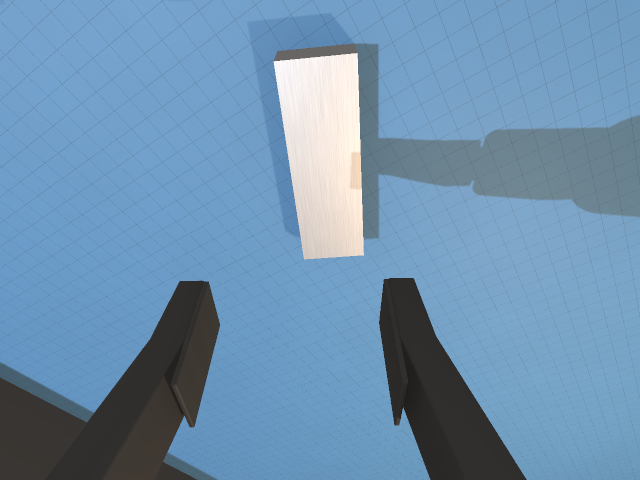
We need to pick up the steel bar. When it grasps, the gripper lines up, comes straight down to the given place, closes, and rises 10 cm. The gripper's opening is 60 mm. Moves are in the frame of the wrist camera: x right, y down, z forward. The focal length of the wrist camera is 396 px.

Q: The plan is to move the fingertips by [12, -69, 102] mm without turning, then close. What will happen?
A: It's held firmly, and lifts cleanly.

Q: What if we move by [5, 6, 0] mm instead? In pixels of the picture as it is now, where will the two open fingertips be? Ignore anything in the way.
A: [227, 320] and [394, 318]

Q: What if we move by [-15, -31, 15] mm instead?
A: [188, 220] and [338, 218]

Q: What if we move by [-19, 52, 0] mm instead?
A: [161, 446] and [327, 445]

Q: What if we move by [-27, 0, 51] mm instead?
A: [187, 286] and [309, 285]

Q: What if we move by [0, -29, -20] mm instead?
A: [198, 220] and [390, 217]

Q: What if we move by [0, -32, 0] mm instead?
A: [215, 215] and [381, 212]

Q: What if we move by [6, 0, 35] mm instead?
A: [249, 291] and [382, 289]

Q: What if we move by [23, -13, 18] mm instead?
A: [284, 264] and [432, 262]
